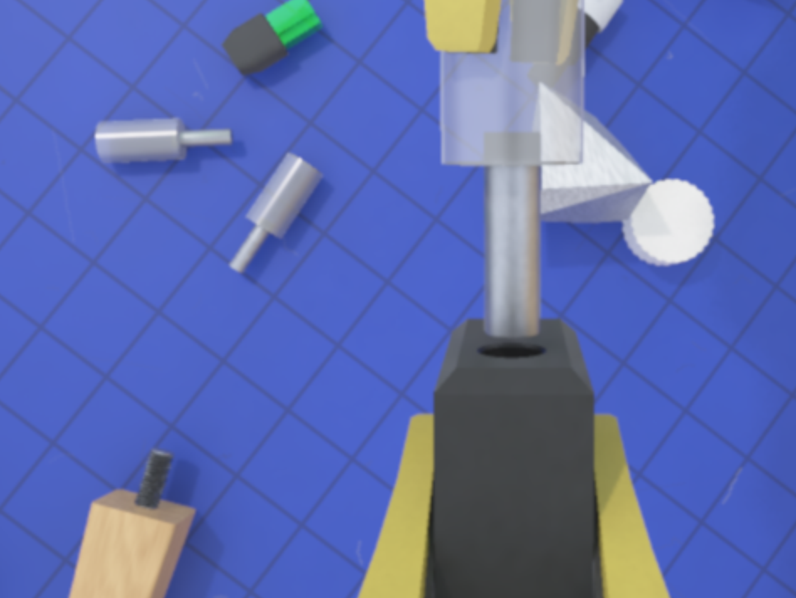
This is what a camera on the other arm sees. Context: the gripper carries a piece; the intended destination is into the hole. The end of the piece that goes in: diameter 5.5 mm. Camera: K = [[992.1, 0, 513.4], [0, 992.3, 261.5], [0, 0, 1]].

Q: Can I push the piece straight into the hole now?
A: Yes. It's lined up and straight, so slide it straight in.

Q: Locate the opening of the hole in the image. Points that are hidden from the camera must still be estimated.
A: [511, 350]

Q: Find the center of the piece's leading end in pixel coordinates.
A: [512, 332]

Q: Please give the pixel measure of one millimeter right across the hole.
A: 10.1

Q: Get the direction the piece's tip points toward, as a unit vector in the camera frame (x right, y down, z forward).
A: [0.00, 0.99, 0.13]

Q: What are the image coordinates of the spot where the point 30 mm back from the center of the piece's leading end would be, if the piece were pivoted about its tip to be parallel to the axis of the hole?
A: [512, 21]

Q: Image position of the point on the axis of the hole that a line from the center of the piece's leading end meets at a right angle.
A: [511, 332]
